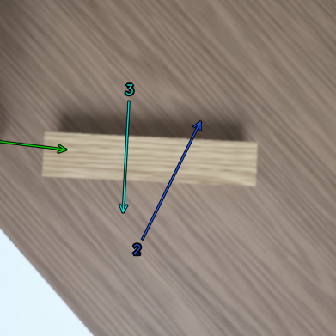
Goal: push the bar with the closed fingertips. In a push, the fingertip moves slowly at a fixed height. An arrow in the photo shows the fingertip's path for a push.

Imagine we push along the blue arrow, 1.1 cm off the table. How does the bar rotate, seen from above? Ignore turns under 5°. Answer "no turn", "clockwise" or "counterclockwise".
counterclockwise
